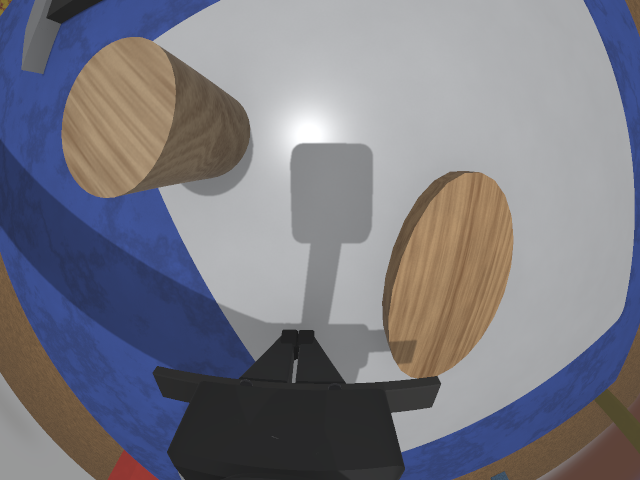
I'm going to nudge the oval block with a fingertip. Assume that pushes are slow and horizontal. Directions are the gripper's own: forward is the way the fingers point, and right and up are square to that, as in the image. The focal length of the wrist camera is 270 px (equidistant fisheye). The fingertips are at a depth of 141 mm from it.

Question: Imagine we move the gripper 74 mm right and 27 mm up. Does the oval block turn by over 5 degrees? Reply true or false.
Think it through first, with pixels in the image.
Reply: The push goes from [298, 336] to [437, 291].
In the image, it goes mostly right.
The center of mass is at [449, 285].
The push's line passes through the center of mass.
Pushing right, through the center of mass, slides it with almost no turn.
Answer: false
